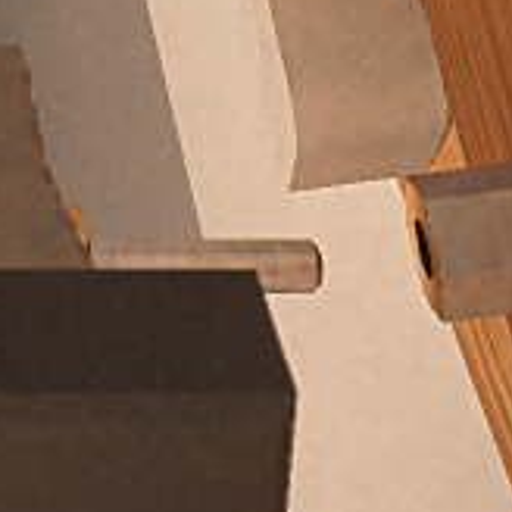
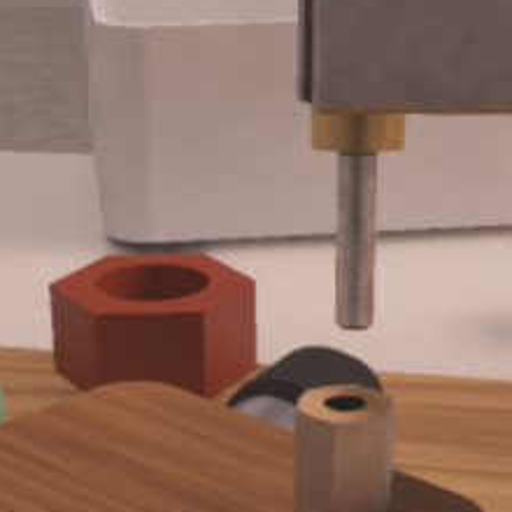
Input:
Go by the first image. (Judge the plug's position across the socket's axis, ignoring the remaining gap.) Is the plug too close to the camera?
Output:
Yes.
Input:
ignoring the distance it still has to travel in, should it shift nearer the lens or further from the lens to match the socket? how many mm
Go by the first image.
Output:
further from the lens, 0.9 mm
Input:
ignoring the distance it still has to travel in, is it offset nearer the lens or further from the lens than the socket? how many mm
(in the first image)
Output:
nearer the lens, 0.9 mm
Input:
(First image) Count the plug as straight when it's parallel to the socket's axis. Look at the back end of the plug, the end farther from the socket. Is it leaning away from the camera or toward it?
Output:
Toward it
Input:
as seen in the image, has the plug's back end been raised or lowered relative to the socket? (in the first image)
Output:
it's been raised.
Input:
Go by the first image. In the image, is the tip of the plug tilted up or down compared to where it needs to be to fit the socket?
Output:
down
